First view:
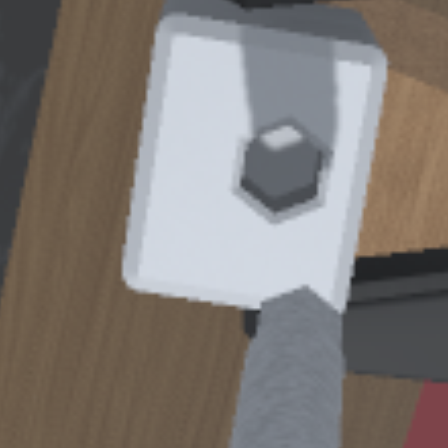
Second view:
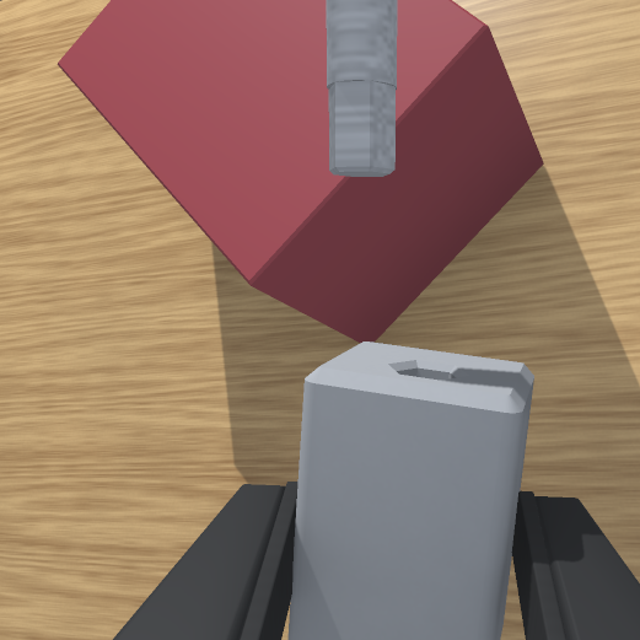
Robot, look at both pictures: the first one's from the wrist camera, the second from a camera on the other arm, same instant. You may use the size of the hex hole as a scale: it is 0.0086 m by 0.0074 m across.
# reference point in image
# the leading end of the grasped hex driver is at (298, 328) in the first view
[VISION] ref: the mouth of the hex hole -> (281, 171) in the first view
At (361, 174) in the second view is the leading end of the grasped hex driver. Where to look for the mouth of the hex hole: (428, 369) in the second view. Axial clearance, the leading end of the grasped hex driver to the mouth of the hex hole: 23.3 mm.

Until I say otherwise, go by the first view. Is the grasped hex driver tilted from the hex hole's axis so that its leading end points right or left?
Right
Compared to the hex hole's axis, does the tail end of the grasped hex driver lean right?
No
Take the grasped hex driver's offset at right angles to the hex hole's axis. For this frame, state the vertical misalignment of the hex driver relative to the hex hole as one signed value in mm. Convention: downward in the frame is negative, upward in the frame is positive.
-10 mm
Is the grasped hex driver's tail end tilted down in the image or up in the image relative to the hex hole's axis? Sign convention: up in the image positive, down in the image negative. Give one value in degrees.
-5
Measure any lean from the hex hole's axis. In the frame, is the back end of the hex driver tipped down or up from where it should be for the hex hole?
down
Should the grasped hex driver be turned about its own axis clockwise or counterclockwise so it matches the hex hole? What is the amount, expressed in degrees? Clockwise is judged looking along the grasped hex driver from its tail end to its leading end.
0°
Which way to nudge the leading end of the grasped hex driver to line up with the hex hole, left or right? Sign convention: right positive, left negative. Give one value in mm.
-1
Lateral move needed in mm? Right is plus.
-1 mm
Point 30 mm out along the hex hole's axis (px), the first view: (289, 226)
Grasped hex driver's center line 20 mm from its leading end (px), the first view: (289, 403)
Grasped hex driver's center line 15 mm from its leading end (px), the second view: (361, 44)
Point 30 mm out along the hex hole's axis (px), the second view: (451, 124)
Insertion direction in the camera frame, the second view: [-0.09, 0.98, 0.19]
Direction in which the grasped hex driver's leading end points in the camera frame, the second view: [-0.01, 0.99, 0.12]
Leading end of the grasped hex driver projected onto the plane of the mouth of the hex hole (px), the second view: (347, 362)
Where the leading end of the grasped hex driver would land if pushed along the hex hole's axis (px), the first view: (292, 276)
